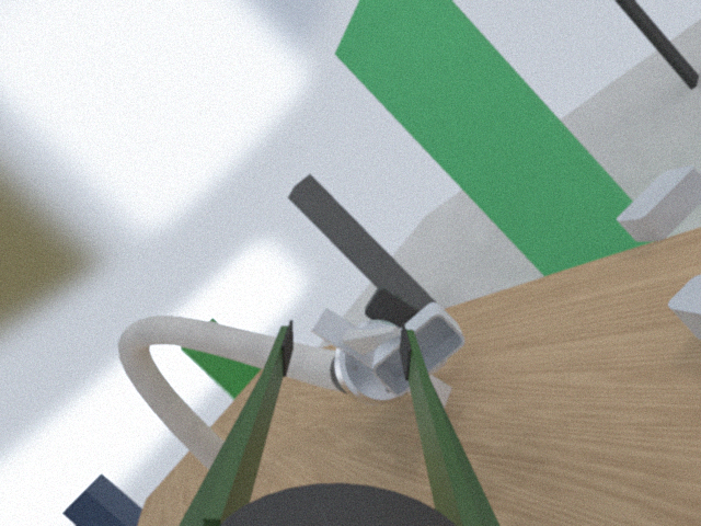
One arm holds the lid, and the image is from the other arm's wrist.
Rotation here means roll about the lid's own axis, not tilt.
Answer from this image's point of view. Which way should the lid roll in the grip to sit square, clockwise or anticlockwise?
Anticlockwise

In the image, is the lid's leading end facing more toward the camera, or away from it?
Toward
